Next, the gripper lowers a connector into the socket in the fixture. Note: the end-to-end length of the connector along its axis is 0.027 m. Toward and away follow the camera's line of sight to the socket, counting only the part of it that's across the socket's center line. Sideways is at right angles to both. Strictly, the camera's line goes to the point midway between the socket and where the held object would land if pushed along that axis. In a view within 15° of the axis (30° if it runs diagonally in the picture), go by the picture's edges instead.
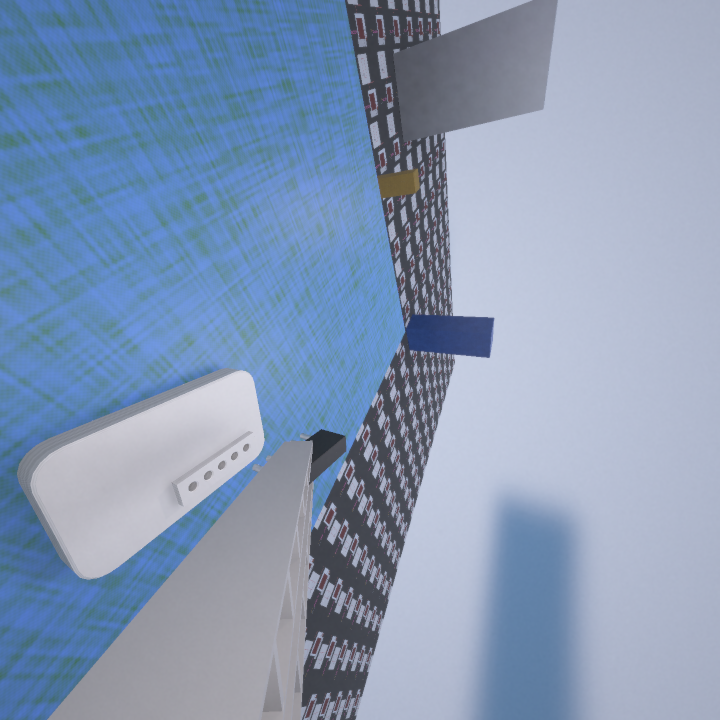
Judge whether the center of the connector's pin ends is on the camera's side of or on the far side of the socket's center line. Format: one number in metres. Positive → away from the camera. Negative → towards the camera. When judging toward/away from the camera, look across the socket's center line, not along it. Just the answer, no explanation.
+0.0051

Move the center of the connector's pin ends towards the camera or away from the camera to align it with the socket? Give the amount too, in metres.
Towards, 0.0051 m

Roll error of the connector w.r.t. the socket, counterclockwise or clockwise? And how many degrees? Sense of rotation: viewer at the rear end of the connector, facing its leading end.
Clockwise, 4°

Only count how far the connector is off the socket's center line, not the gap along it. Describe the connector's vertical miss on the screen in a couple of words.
Too far up

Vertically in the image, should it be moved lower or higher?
Lower

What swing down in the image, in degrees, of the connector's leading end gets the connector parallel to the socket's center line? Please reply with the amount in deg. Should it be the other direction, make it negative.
+1

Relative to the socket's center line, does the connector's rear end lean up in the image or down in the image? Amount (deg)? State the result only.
Down, 1°

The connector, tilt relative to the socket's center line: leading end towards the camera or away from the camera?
Away

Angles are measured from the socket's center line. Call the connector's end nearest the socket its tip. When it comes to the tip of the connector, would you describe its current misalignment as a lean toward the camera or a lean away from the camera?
Away
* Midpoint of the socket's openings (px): (222, 465)
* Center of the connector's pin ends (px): (280, 450)
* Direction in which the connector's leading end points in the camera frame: [-0.86, -0.10, 0.50]
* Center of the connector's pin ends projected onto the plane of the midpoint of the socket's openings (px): (243, 438)
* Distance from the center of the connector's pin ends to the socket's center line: 0.0168 m
